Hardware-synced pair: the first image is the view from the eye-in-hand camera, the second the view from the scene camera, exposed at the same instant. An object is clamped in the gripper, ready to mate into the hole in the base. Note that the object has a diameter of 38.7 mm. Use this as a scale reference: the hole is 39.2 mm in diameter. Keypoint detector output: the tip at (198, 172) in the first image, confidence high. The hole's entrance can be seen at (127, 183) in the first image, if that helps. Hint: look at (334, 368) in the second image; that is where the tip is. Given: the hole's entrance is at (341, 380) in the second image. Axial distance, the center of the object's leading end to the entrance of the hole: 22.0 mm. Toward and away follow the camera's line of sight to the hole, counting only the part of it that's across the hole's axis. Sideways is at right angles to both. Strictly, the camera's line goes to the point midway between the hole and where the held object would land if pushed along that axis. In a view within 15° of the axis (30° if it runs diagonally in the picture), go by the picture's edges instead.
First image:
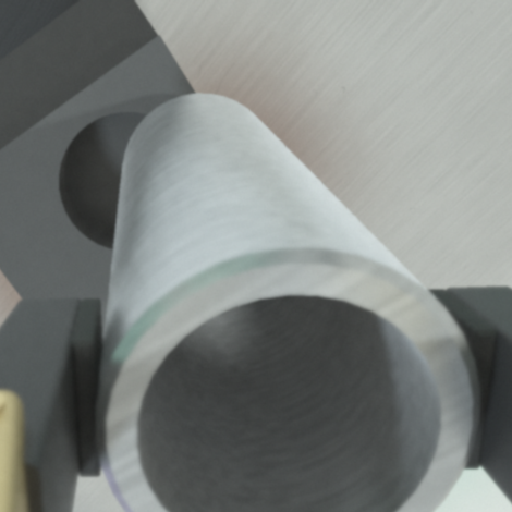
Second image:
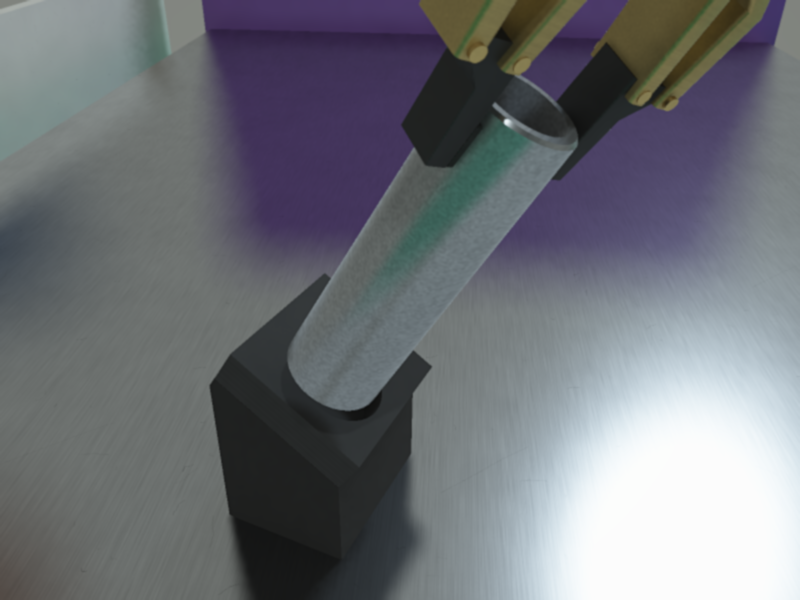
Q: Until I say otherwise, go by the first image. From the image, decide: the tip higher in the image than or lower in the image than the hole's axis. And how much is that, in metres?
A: 0.0063 m higher
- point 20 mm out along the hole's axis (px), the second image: (364, 354)
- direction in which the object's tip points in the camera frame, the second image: [-0.48, 0.65, 0.60]
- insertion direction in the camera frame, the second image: [-0.50, 0.60, 0.62]
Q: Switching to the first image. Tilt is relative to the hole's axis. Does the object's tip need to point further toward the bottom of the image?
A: Yes
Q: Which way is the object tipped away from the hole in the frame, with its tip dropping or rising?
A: rising
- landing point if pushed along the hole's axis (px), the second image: (310, 397)
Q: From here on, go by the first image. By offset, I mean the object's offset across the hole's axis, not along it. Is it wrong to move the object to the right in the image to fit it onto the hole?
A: Yes
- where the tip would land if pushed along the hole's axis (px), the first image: (193, 161)
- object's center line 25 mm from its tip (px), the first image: (206, 196)
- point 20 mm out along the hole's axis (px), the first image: (126, 196)
